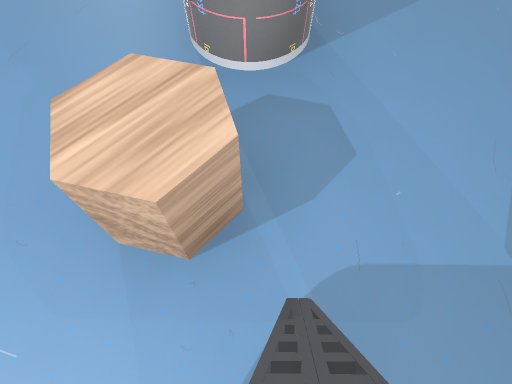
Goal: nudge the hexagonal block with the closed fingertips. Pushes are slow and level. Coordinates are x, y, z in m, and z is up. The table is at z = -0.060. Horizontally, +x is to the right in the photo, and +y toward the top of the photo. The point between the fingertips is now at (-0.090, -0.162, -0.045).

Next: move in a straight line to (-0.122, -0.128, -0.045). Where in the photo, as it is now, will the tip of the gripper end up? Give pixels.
(197, 199)

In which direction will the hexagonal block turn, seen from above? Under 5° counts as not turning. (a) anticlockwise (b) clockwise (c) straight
c

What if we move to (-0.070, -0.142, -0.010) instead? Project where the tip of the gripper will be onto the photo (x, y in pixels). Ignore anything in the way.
(401, 179)

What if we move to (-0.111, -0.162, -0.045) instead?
(223, 304)
